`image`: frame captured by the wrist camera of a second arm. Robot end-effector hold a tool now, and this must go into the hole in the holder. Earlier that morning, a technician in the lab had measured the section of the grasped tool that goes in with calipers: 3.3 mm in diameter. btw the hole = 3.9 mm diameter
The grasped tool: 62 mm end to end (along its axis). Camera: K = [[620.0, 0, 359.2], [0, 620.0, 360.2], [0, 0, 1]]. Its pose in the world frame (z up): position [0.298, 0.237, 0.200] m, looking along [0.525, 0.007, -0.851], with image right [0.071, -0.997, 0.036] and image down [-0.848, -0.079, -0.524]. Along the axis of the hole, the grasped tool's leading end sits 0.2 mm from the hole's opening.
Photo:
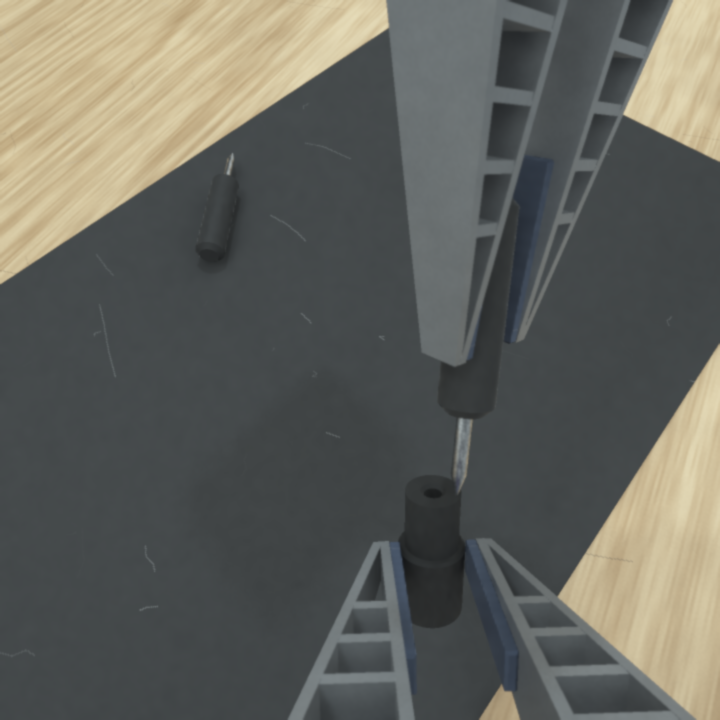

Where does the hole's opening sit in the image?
(433, 490)
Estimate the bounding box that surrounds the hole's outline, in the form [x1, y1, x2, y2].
[424, 485, 442, 496]
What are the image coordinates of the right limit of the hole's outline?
(442, 491)
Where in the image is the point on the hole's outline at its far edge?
(433, 485)
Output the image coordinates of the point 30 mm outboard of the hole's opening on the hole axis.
(437, 361)
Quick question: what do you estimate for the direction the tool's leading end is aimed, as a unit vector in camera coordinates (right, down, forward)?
[-0.06, 0.97, 0.23]
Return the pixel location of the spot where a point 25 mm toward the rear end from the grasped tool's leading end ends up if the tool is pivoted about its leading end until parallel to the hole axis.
(461, 388)
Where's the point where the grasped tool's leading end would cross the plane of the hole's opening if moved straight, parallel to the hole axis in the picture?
(456, 496)
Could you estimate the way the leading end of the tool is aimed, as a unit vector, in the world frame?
[-0.71, -0.01, -0.71]
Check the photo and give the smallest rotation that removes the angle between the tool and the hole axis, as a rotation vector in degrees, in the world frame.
[-3, -10, 3]
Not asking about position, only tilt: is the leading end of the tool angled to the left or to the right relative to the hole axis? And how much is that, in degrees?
Left, 3°
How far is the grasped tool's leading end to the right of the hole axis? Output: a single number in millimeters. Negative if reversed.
4.9
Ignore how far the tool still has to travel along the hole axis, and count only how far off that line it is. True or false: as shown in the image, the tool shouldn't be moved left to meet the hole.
False
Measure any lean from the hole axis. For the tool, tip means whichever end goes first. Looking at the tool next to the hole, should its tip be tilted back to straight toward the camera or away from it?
Its tip should be tilted back away from the camera.
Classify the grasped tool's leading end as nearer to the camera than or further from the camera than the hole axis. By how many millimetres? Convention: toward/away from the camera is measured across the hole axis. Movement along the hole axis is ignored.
Nearer, 1.5 mm
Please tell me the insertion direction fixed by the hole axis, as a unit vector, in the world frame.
[-0.57, -0.09, -0.82]
